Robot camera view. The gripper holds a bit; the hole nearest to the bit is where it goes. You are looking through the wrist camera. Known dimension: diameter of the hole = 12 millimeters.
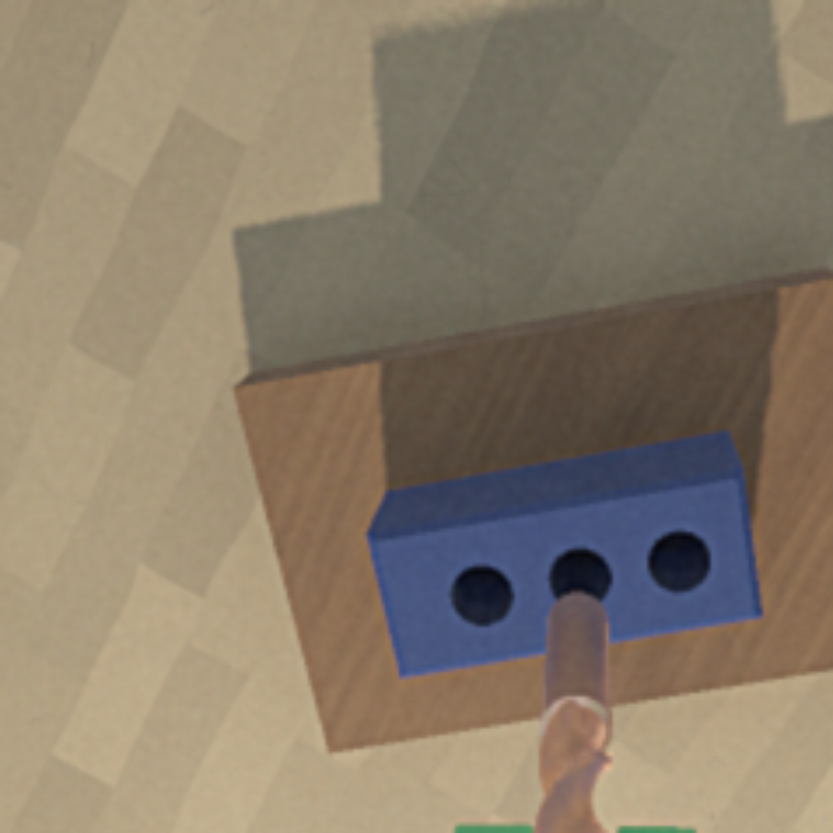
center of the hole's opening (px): (580, 578)
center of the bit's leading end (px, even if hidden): (577, 620)
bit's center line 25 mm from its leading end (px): (577, 667)
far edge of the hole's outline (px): (579, 609)
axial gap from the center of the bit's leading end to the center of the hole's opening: 20.5 mm
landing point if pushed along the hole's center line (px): (578, 587)
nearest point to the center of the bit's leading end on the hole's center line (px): (579, 611)
